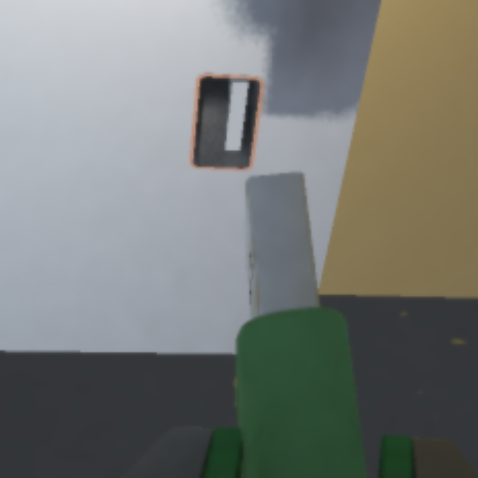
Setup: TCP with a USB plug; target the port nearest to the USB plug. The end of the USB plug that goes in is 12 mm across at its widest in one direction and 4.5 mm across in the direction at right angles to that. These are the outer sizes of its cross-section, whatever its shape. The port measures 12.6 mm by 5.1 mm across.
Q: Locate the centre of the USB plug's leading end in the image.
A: (272, 206)

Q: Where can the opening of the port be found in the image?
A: (225, 123)

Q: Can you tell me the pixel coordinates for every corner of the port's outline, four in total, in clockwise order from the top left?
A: (200, 75), (261, 79), (249, 168), (192, 166)

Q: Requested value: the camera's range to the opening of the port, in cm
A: 11.3 cm

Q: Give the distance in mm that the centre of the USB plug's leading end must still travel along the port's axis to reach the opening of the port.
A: 10.5 mm

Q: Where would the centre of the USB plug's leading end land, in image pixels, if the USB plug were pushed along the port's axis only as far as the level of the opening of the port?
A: (275, 106)

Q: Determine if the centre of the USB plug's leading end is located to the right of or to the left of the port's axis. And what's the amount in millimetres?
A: 4.2 mm right

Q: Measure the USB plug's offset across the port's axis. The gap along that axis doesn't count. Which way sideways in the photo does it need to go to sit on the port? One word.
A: left

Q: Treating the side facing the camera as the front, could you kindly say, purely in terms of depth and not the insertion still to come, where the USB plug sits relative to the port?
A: In front of it

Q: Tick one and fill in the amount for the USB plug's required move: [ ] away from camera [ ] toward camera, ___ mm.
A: Away from camera, 2.6 mm

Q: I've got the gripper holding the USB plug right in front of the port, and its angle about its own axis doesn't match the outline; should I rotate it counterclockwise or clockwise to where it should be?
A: Rotate it 4° clockwise.

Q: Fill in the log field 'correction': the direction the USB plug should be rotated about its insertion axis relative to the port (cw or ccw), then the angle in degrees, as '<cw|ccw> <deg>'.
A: cw 4

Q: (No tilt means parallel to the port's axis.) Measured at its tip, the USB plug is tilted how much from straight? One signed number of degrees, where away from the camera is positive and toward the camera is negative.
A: -10°

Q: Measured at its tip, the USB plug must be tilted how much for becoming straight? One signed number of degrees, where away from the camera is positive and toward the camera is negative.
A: +10°

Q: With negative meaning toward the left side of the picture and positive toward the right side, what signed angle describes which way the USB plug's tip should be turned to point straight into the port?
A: +7°
